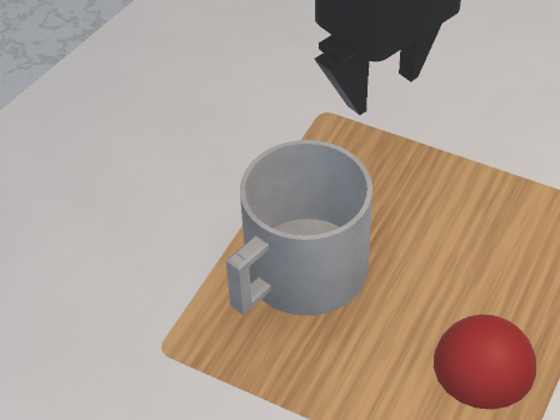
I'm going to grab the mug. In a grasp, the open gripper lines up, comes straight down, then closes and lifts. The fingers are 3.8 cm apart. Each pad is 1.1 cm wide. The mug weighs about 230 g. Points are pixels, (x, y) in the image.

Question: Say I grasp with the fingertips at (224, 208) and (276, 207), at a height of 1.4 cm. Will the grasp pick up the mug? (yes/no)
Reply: no
